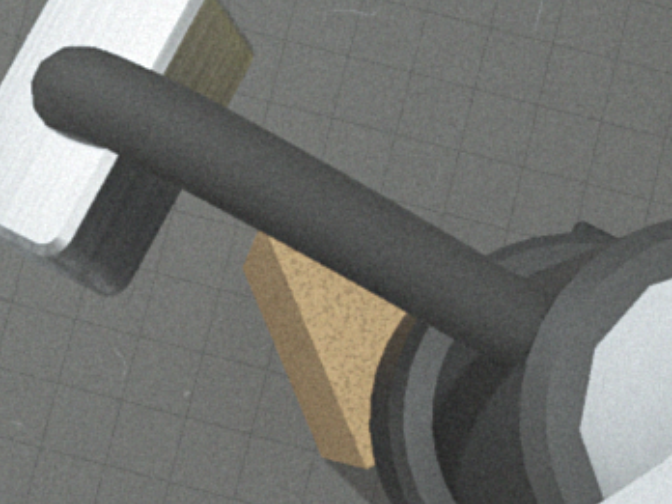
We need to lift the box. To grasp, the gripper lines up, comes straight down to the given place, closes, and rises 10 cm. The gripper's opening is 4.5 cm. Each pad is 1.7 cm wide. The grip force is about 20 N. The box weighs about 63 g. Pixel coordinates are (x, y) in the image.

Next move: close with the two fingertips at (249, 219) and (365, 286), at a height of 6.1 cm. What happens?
A finger hits the box on the way in.
